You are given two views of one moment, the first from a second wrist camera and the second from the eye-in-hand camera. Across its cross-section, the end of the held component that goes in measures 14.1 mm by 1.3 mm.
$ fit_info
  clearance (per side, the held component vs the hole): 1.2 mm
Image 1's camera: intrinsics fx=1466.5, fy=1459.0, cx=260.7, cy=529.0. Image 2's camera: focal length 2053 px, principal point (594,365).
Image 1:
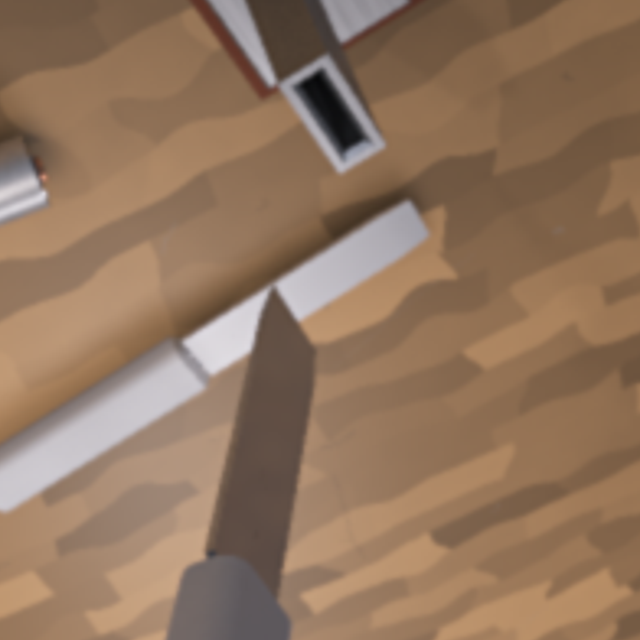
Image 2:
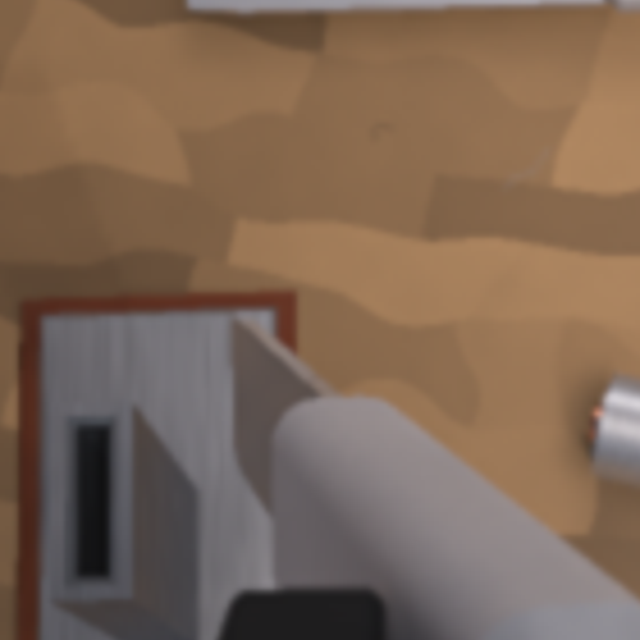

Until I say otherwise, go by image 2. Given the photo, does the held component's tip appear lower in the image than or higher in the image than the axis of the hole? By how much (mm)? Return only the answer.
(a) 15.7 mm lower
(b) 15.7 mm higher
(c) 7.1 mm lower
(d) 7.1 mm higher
d
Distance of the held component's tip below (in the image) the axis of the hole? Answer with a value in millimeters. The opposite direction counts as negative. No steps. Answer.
-7.1
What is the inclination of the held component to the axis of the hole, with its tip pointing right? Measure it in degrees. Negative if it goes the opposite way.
-13
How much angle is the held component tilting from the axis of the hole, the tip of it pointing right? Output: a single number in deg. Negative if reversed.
-13
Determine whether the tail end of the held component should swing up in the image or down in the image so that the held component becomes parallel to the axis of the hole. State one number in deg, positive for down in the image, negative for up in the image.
-20
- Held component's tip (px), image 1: (293,319)
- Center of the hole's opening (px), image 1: (333,116)
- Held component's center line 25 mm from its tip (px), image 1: (273,419)
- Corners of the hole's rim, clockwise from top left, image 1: (299,87), (320,74), (366,144), (346,156)
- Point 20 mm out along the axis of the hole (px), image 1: (369,200)
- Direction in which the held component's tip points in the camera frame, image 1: [0.13, -0.66, 0.74]
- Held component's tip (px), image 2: (235,382)
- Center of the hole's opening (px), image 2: (91,499)
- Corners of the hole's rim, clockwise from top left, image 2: (74,424), (108,423), (108,576), (73,577)
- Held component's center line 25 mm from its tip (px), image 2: (270,423)
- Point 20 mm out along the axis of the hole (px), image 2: (55,467)
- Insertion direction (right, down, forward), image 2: [-0.07, 0.22, 0.97]
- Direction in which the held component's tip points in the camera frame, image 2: [-0.28, -0.13, 0.95]
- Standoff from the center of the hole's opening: 27.3 mm
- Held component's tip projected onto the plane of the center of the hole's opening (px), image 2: (261,436)
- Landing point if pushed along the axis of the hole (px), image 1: (252,200)
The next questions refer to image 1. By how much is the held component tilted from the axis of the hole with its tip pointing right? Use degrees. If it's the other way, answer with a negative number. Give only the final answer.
16
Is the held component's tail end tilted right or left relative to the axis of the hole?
Left
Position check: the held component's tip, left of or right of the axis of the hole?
Left
